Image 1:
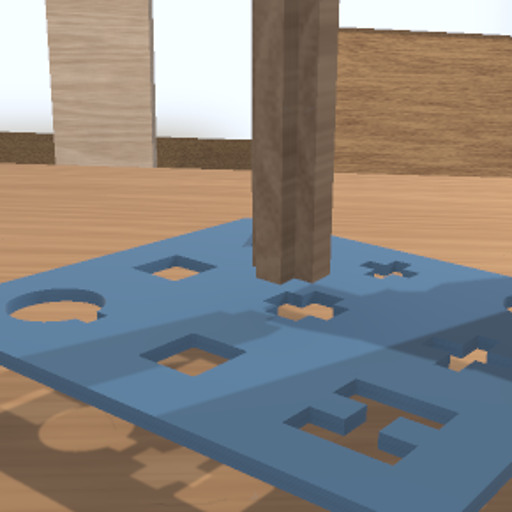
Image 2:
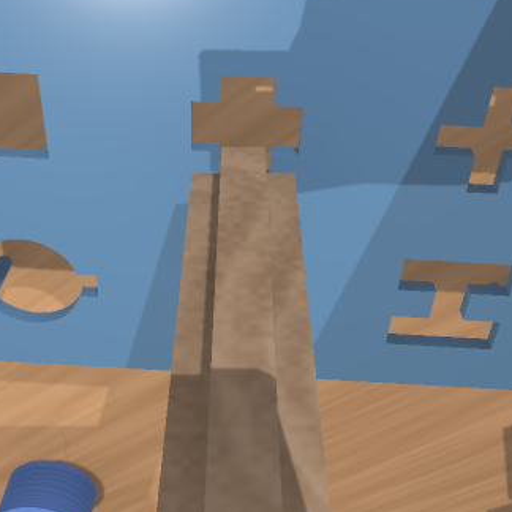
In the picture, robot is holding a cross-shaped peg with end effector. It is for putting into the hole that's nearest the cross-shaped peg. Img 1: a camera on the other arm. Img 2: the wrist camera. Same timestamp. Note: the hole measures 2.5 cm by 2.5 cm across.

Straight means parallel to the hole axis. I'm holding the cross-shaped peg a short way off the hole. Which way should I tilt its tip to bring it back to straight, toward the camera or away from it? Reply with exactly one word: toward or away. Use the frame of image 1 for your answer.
toward
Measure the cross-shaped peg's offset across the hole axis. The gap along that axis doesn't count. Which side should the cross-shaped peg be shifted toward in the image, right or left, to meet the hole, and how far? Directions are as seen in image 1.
Right, 5 mm
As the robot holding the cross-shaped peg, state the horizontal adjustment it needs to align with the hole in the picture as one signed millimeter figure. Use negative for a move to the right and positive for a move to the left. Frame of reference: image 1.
-5 mm
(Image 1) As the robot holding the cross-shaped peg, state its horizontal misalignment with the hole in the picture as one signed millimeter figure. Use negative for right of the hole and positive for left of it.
+5 mm
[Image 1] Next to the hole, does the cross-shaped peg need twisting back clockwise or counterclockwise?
clockwise
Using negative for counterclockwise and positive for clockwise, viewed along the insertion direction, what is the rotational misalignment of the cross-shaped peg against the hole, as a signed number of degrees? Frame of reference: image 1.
-2°
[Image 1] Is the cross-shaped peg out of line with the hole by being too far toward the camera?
Yes
